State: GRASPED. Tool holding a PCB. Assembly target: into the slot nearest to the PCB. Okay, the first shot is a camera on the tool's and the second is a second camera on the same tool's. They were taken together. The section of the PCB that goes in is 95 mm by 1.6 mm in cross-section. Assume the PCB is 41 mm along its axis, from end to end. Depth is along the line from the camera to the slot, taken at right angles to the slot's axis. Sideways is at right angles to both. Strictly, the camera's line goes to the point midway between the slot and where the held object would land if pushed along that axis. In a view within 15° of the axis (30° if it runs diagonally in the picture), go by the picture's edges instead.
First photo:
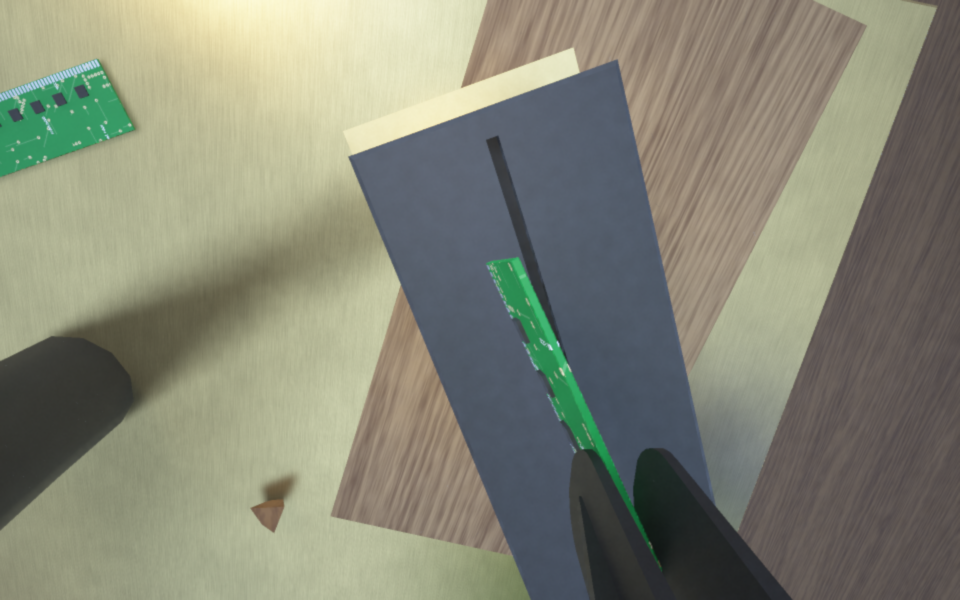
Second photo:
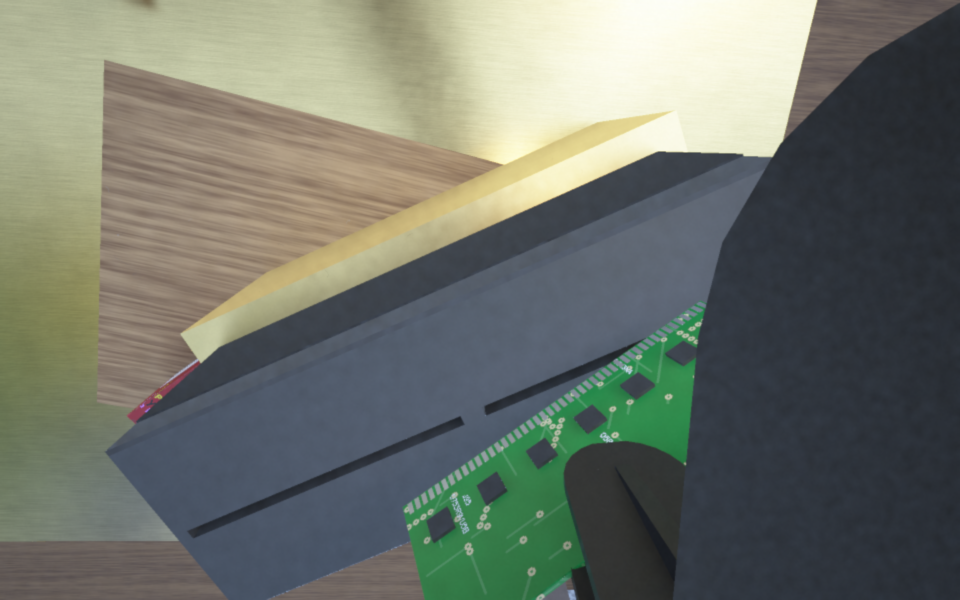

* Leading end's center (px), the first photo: (564, 424)
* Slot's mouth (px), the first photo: (544, 304)
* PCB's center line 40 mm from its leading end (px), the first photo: (622, 494)
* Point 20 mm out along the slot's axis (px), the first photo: (559, 329)
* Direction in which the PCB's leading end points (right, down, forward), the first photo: [-0.09, -0.07, 0.99]
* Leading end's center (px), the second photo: (558, 401)
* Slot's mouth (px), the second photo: (629, 350)
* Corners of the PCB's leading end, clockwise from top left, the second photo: (410, 500), (692, 305), (694, 309), (413, 504)
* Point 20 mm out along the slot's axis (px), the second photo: (657, 381)
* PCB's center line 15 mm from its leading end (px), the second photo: (587, 433)
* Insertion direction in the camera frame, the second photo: [-0.07, -0.31, 0.95]
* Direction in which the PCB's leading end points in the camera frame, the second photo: [-0.31, -0.30, 0.90]
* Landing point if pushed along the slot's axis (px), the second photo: (542, 366)
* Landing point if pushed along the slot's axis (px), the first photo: (548, 386)
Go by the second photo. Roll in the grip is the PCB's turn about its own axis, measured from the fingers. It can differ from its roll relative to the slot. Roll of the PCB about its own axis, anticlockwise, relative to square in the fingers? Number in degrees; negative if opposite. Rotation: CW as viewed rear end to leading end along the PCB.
+26
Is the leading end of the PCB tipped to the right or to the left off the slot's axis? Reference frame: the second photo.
Left
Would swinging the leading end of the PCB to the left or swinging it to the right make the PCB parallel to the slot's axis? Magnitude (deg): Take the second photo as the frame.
Right, 14°
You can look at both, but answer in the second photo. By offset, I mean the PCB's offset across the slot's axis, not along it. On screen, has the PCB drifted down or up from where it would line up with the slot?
Down
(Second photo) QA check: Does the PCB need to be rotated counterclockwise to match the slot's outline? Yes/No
No
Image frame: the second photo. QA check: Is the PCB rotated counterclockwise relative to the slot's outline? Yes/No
Yes
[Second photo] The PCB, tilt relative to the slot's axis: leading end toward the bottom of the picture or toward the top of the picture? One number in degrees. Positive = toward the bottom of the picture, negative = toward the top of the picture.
0
